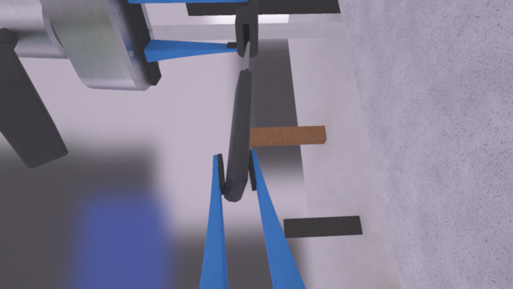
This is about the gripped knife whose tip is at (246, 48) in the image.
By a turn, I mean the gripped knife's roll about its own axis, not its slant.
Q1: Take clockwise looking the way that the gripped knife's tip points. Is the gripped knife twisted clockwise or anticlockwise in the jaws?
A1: Clockwise
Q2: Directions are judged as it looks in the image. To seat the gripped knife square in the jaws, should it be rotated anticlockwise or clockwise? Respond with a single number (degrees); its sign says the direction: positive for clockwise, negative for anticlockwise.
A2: -15
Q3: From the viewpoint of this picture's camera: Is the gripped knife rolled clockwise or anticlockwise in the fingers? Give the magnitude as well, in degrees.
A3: 15 degrees clockwise
